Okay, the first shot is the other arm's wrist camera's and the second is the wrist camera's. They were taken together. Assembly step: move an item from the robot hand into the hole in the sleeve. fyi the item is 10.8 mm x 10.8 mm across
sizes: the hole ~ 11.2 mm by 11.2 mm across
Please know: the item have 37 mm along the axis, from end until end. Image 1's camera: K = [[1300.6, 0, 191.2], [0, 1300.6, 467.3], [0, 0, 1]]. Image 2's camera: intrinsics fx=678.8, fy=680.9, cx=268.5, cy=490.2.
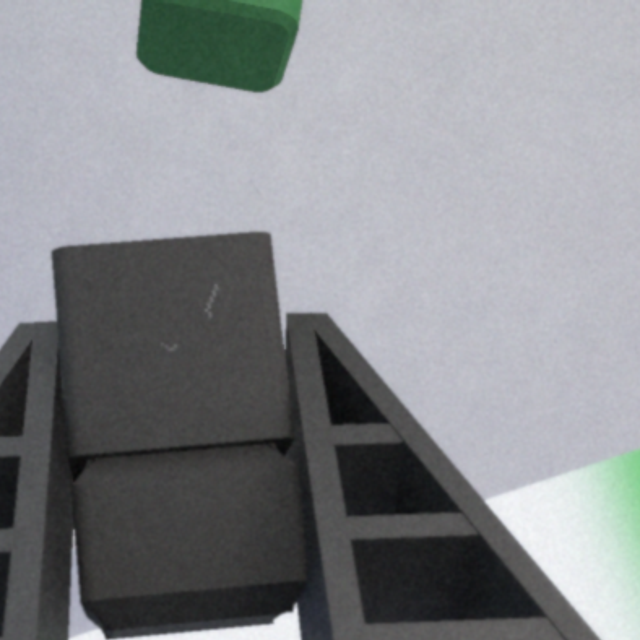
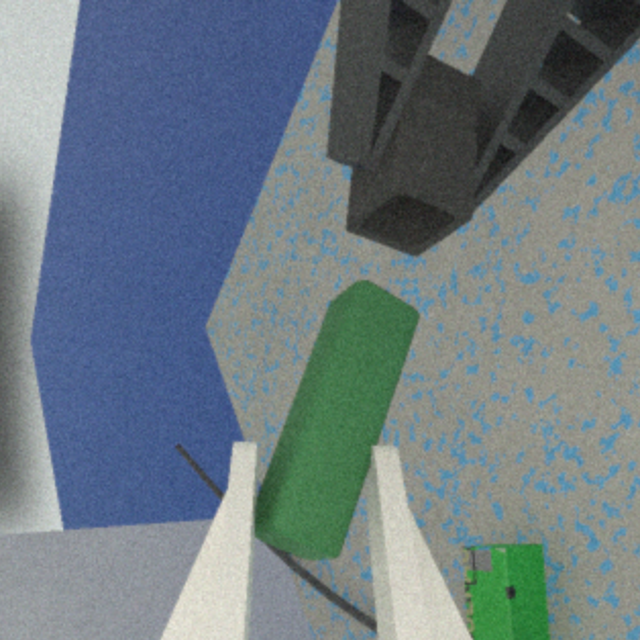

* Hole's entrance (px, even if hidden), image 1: [159, 275]
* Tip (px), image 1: [213, 49]
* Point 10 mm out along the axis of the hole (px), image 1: [146, 138]
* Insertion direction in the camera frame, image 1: [0.10, 0.98, -0.18]
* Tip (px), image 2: [375, 307]
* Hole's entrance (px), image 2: [406, 223]
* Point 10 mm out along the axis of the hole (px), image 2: [401, 285]
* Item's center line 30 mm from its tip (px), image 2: [306, 499]
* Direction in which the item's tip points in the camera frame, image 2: [0.34, -0.91, 0.24]
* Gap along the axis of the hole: 16 mm
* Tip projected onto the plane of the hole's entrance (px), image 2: [384, 207]
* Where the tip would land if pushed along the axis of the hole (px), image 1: [236, 262]

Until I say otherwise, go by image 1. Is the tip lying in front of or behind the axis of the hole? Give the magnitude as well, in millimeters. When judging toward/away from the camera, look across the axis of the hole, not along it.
In front, 1 mm

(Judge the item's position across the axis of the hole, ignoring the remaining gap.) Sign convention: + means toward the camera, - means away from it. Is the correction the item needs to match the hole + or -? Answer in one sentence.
The correction is -.

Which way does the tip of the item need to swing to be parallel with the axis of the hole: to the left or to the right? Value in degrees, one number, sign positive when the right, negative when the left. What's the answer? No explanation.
+14.0

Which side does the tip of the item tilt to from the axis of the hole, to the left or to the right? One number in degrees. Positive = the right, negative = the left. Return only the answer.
-14.0

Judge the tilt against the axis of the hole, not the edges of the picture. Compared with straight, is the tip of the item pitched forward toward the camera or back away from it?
The tip is pitched forward toward the camera.

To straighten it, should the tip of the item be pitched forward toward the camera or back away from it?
The tip should be pitched back away from the camera.

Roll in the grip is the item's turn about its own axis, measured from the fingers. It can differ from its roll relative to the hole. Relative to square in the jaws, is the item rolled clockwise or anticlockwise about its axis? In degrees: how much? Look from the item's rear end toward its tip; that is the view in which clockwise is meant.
Clockwise, 23.9°

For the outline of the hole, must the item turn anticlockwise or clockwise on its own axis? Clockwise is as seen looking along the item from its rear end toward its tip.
Clockwise

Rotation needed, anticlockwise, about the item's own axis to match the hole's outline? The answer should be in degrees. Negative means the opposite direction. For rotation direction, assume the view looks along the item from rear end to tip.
-2.6

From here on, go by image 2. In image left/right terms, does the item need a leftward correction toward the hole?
No

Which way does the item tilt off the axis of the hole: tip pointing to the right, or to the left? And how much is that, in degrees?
Right, 12.8°
